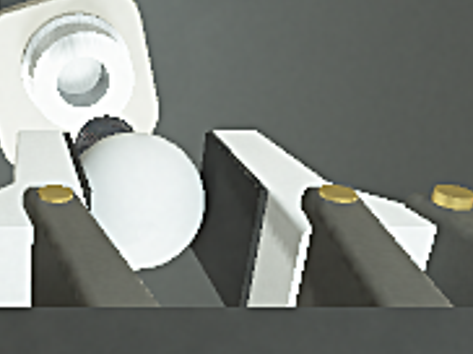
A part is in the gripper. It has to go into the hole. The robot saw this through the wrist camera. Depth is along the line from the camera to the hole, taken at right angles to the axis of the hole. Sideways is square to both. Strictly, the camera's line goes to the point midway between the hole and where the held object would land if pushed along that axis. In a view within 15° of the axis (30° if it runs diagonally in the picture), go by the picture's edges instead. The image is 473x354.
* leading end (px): (104, 143)
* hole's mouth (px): (83, 82)
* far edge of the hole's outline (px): (94, 105)
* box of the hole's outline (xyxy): [56, 56, 109, 108]
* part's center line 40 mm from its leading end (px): (145, 226)
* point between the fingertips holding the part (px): (131, 190)
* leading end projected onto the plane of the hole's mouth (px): (78, 90)
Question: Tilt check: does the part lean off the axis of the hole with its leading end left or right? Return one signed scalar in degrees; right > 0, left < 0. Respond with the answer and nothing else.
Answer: 0.0
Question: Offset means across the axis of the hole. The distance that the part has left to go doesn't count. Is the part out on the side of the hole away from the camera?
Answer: Yes
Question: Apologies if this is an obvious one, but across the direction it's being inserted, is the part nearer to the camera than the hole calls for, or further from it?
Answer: further
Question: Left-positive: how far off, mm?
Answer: 2 mm
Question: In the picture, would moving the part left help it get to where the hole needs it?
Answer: No
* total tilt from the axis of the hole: 0.0°
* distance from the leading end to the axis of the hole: 3 mm
